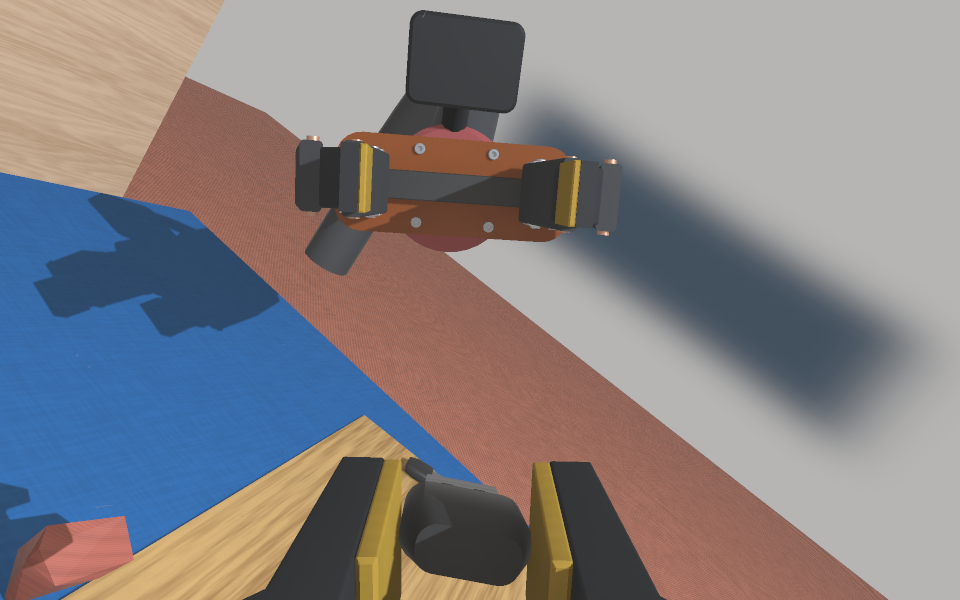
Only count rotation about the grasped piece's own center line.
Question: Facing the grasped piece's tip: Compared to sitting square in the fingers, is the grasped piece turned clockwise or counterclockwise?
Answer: Counterclockwise
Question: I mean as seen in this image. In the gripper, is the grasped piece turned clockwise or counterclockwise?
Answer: Clockwise
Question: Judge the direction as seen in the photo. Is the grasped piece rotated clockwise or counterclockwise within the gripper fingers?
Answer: Clockwise
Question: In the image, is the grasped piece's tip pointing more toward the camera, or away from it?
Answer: Away
